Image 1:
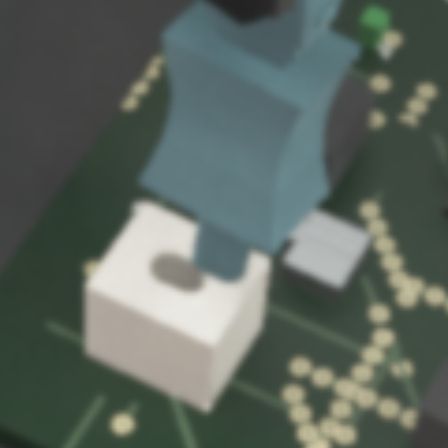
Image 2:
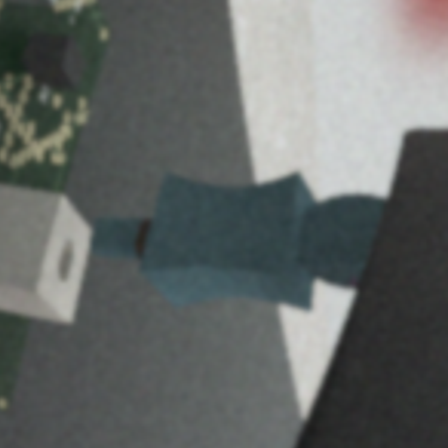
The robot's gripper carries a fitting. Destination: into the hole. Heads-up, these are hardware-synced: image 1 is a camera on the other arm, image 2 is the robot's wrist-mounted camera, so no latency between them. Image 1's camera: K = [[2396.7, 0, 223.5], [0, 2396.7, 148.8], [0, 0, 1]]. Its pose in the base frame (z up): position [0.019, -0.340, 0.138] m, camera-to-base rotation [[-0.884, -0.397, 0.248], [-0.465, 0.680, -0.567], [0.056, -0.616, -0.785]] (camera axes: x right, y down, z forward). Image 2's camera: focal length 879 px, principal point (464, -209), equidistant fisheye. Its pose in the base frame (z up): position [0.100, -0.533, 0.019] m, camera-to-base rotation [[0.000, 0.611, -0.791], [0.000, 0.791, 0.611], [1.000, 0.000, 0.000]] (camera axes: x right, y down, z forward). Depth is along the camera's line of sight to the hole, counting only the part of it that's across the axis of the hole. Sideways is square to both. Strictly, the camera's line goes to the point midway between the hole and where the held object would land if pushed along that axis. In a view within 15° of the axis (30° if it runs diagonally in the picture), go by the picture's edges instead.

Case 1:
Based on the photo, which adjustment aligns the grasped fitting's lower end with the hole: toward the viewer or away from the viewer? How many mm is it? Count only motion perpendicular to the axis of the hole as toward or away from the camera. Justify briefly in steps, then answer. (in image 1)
Image 1: tip at (218, 266), hole at (178, 272)
Image 2: tip at (97, 236), hole at (66, 260)
Let g be the gap along the axis, d the offset away from image 1's camera, and s the offset to the right in image 1
s ≈ 3.2 mm
In image 1 it looks 0.7 mm out along the axis: 0.58 g + 0.82 d - 0.01 s = 0.7
In image 2 it looks 3.3 mm out along the axis: 0.91 g - 0.42 d - 0.03 s = 3.3
Solving: g = 3.1 mm, d = -1.3 mm
Answer: Away, 1.3 mm
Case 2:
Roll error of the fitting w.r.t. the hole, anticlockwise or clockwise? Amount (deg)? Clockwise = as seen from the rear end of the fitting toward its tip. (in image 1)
Clockwise, 5°
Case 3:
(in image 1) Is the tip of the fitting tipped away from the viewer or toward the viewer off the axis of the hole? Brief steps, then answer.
Tip at (218, 266)
20 mm back along its center line: (253, 86)
If it were straight, that would be at (232, 112)
The difference has a component of 30.5 px away from the viewer
At about 10.18 px/mm, that's 30.5 / 10.18 = 3.0 mm
Its rear end leans asin(3.0 / 20) = 9° that way, so its tip points toward the viewer
Answer: Toward
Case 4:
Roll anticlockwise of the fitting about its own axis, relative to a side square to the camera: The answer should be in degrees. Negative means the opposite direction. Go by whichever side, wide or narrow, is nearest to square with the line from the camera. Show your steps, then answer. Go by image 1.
Across its tip, its midline runs from (193, 252) to (243, 279)
Square to the camera, that would run from (189, 260) to (247, 271)
So it's rolled about 24° clockwise
Answer: -24
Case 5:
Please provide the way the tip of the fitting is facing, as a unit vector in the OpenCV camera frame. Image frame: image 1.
[-0.14, 0.72, 0.68]
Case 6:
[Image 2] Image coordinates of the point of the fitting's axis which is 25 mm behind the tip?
(309, 242)
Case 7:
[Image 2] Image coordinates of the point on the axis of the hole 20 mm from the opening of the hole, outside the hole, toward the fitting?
(238, 282)
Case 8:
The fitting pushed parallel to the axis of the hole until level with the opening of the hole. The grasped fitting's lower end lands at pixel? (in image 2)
(72, 232)
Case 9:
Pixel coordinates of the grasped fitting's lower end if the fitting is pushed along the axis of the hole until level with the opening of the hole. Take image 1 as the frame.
(216, 288)
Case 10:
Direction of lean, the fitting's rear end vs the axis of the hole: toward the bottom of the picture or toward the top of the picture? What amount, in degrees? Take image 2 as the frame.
Up, 4°
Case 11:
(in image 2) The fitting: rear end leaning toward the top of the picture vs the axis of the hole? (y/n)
Yes
